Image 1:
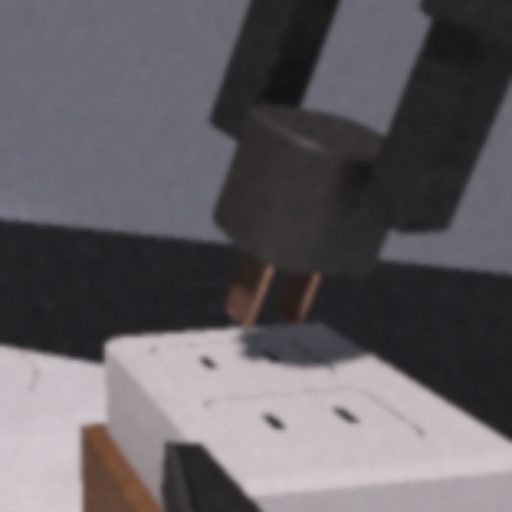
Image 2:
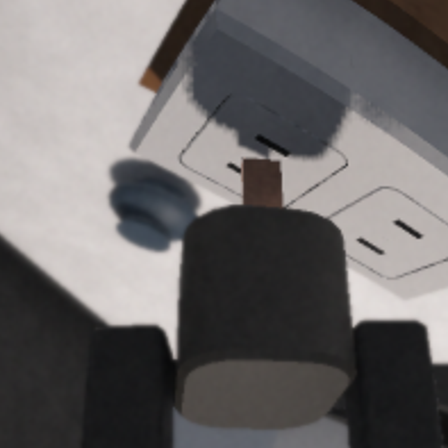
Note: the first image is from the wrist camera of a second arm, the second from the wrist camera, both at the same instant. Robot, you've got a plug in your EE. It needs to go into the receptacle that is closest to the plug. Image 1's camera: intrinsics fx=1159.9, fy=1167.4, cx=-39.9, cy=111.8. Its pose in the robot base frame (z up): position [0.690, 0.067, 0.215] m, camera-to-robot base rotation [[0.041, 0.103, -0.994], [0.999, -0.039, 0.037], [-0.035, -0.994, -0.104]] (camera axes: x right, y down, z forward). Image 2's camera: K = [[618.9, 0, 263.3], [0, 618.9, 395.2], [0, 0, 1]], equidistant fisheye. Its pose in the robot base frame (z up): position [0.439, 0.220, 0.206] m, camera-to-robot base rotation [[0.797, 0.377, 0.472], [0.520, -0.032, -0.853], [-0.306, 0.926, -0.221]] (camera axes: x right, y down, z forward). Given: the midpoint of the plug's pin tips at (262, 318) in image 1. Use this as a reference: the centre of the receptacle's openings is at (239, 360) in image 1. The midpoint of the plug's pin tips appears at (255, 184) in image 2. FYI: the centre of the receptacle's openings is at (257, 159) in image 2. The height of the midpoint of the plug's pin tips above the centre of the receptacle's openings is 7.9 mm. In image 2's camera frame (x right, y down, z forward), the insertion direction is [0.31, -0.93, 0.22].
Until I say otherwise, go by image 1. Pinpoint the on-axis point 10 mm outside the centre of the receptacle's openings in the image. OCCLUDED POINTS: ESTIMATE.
(238, 309)

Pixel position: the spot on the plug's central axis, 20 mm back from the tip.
(297, 226)

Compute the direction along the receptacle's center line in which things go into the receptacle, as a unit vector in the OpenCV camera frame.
[0.04, 0.99, 0.10]

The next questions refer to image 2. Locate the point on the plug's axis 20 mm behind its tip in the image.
(257, 282)

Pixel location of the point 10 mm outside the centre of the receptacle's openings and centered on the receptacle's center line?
(239, 202)

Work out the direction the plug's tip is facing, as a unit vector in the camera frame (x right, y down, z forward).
[-0.03, -0.94, 0.35]

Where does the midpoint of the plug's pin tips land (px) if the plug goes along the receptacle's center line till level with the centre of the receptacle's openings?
(269, 149)

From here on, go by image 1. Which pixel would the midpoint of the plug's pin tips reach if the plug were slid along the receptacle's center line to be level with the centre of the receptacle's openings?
(262, 358)

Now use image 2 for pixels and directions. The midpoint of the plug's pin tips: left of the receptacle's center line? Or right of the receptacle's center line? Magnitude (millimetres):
1.3 mm right

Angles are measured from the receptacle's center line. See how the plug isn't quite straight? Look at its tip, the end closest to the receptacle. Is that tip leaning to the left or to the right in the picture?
Left

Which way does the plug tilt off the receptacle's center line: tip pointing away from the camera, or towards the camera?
away

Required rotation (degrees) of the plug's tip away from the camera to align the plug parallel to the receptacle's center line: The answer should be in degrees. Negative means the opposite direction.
-12

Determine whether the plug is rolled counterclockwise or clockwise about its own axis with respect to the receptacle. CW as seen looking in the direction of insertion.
counterclockwise

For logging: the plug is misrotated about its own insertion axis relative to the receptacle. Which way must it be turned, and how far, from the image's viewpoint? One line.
clockwise 19 degrees

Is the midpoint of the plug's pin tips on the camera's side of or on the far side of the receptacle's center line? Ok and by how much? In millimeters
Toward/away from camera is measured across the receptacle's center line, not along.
4.5 mm to the camera's side

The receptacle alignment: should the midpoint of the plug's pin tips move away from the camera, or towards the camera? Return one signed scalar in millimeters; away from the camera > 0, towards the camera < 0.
4.5
